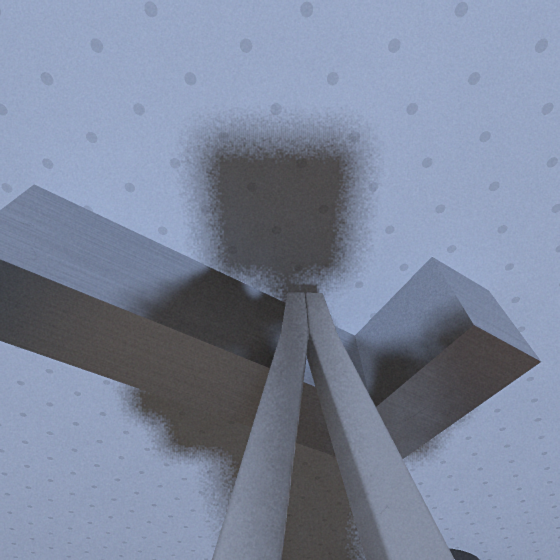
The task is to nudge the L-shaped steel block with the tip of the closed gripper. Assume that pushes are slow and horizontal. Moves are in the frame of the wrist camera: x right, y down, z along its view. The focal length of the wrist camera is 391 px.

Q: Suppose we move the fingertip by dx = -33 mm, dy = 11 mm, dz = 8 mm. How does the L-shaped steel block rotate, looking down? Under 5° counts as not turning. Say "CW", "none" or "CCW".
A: CCW

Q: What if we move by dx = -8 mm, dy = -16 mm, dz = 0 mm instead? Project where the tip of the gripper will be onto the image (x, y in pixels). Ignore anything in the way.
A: (277, 252)

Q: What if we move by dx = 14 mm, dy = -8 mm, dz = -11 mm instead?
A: (360, 279)
